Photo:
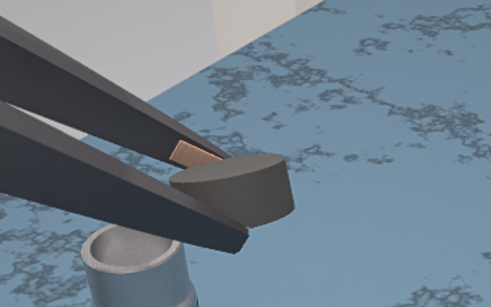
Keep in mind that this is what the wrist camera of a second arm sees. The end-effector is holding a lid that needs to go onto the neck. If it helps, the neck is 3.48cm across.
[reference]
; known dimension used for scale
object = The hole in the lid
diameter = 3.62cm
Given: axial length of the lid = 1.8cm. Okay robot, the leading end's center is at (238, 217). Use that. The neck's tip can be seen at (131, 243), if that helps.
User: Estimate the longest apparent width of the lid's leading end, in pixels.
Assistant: 115 px
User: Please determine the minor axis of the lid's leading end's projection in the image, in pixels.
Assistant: 24 px
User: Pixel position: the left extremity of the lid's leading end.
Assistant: (181, 230)
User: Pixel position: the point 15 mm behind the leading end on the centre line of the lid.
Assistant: (229, 176)
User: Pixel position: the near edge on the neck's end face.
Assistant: (134, 269)
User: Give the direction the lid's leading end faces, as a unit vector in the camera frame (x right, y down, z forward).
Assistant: [0.15, 0.93, 0.34]
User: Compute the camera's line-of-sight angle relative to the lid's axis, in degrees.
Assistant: 78 degrees
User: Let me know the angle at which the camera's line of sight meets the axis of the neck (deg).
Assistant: 58 degrees
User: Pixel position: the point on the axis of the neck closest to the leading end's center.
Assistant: (127, 222)
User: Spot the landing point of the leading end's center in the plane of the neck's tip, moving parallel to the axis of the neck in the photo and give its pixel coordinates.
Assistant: (241, 238)
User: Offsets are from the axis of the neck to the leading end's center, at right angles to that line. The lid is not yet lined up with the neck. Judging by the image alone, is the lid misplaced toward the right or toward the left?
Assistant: Toward the right
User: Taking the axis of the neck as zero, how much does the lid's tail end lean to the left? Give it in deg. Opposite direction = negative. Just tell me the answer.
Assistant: 4
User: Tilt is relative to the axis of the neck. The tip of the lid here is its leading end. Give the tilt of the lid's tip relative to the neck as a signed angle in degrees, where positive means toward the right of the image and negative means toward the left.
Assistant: +4°
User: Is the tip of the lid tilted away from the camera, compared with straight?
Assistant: No
